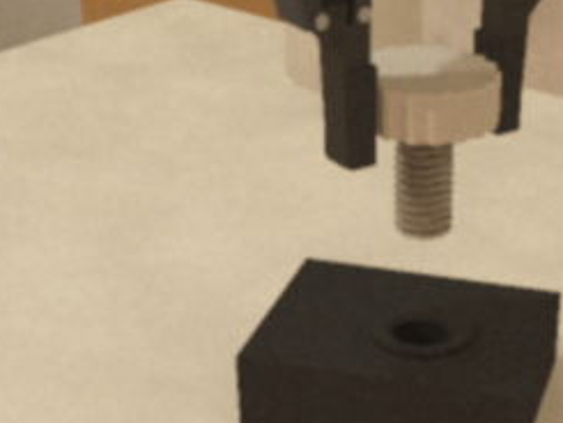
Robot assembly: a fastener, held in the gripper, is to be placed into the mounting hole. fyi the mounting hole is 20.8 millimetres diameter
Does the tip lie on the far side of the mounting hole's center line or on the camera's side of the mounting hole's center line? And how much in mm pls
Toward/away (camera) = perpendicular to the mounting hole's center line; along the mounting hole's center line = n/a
0.1 mm to the far side

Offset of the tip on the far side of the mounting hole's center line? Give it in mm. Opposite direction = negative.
+0.1

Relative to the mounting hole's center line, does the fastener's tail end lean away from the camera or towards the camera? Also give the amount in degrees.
0°

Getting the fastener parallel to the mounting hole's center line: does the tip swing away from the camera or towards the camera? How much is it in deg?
0°

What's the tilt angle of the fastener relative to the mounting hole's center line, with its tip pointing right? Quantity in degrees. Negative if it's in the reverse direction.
0

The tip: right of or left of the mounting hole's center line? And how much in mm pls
0.1 mm left

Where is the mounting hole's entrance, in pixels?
[421, 328]

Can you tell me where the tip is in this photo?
[423, 228]

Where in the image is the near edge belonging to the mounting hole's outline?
[420, 342]

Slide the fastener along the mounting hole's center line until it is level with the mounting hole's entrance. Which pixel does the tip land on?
[421, 328]
